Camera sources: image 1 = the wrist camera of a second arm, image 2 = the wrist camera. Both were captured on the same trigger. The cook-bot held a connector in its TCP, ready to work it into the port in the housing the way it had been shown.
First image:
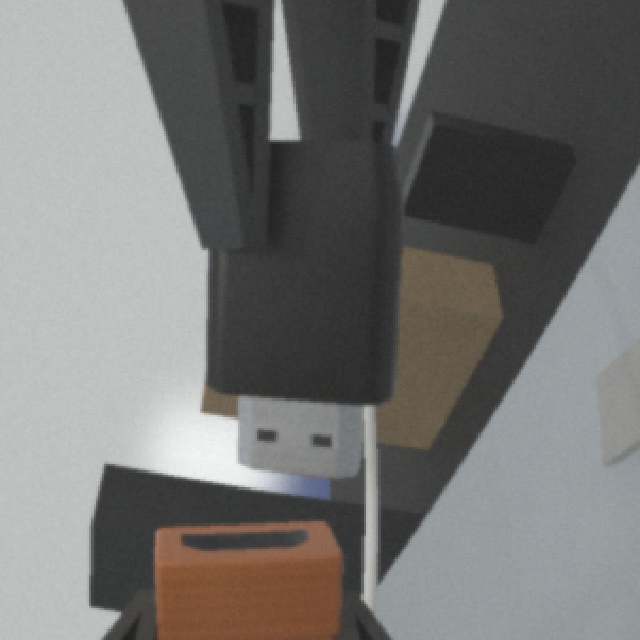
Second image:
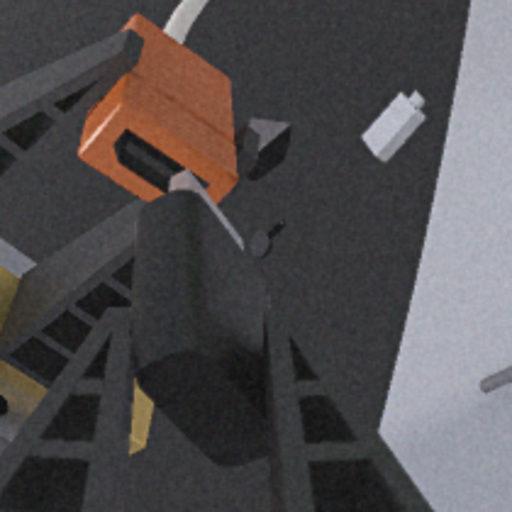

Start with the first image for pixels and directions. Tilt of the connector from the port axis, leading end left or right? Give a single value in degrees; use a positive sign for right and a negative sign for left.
-2
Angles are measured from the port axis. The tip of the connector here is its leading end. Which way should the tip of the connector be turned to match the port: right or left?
Right
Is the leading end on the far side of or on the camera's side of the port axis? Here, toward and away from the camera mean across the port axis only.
Far side
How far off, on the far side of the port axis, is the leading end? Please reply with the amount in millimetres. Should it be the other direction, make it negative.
+2.7
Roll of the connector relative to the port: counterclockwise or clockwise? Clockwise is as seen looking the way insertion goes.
Clockwise
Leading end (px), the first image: (296, 469)
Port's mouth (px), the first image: (246, 540)
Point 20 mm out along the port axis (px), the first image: (244, 368)
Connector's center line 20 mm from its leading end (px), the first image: (303, 294)
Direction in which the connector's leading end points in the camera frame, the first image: [-0.03, 0.99, 0.14]
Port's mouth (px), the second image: (158, 169)
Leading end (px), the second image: (201, 211)
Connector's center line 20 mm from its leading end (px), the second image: (206, 309)
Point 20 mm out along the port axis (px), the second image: (152, 251)
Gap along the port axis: 7.7 mm
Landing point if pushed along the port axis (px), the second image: (201, 182)
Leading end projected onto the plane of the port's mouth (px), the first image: (296, 531)
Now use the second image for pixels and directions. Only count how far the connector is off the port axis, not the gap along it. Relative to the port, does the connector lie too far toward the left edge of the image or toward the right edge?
It lies too far toward the right edge.
